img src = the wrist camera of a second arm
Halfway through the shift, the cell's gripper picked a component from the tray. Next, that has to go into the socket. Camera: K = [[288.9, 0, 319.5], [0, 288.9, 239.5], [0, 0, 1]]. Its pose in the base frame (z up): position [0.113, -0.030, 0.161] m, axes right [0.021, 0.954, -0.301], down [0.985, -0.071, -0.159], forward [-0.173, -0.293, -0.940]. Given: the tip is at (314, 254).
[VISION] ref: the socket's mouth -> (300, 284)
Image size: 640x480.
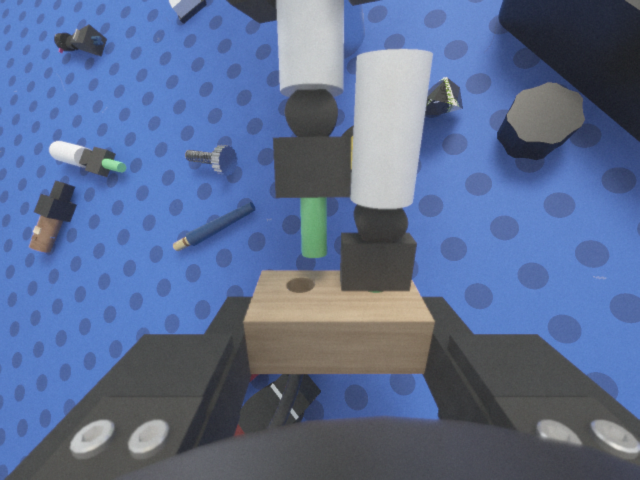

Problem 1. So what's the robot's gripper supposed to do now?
Swing the component's rear end 10° to the near side, pivoting on its tip. Move the component 4 mm left and 1 mm to the near side. Then guide it straight in.

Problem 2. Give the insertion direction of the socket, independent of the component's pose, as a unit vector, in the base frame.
[0.83, -0.19, -0.53]

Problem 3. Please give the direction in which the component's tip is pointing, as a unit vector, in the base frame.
[0.91, -0.13, -0.39]

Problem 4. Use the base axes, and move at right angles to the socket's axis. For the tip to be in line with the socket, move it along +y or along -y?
-y
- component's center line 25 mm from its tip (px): (313, 167)
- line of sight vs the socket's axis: 57°
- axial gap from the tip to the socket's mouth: 10 mm
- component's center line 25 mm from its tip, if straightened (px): (313, 168)
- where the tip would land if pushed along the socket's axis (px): (314, 282)
